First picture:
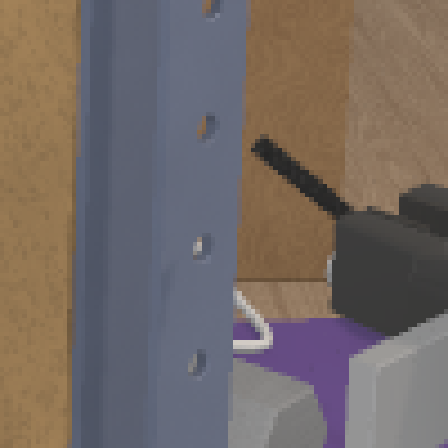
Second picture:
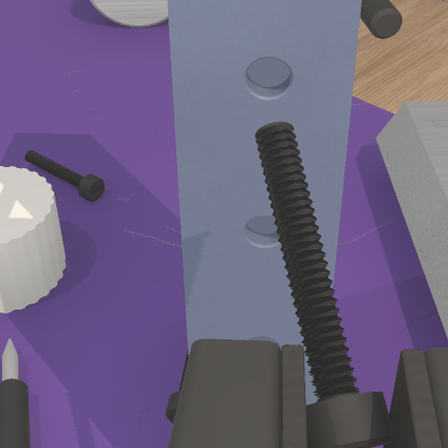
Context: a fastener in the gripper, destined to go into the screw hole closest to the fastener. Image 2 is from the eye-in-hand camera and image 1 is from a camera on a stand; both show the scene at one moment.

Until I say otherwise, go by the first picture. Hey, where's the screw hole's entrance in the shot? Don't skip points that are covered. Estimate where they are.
[208, 129]
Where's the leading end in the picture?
[257, 142]
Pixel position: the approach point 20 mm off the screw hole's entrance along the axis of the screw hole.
[280, 153]
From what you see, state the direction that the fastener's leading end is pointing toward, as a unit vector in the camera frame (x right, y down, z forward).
[-0.75, -0.61, 0.27]
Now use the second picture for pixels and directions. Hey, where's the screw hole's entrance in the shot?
[268, 78]
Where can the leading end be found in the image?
[273, 130]
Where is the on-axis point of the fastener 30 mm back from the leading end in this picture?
[332, 376]
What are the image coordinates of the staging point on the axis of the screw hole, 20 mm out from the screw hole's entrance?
[267, 165]
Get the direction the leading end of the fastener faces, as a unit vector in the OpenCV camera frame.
[-0.18, -0.90, 0.40]
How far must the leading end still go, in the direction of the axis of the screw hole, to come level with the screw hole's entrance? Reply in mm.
13.2 mm
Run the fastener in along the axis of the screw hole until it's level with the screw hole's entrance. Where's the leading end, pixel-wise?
[274, 76]
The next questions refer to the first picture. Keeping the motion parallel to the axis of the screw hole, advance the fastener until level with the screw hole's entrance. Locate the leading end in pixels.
[210, 127]
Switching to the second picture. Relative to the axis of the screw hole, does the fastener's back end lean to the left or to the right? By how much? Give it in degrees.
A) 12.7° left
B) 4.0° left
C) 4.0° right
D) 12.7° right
D
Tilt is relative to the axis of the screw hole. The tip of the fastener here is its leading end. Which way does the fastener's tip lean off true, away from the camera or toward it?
Toward
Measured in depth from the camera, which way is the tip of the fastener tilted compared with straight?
Toward the camera
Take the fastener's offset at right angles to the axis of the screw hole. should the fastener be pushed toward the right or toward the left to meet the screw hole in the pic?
toward the left
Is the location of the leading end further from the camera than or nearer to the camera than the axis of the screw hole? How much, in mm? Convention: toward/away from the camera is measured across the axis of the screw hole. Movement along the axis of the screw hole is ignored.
nearer, 0.3 mm
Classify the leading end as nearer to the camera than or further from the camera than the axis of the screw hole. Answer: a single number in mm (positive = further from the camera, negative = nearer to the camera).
-0.3
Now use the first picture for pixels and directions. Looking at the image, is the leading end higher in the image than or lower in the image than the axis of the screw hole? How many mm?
higher, 0.6 mm
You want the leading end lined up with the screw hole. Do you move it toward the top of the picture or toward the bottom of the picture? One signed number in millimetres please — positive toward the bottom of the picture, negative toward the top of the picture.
+0.6
